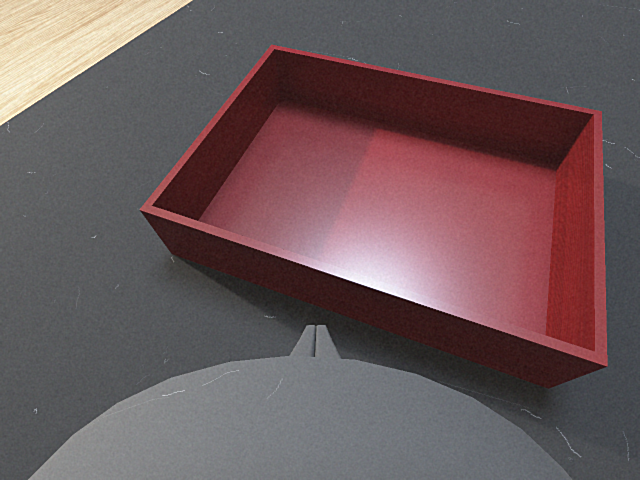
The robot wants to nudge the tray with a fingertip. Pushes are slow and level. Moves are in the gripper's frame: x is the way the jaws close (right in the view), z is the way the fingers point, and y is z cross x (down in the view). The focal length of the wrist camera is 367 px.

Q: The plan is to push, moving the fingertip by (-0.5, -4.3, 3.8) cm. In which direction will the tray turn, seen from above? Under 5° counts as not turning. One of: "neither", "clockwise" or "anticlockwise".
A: clockwise

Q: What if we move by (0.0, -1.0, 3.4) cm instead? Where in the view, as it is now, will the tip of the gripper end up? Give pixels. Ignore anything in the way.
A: (317, 291)

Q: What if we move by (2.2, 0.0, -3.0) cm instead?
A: (388, 385)

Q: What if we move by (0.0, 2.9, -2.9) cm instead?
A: (317, 469)

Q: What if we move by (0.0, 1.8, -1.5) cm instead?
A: (317, 409)

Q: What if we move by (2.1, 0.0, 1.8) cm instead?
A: (365, 324)
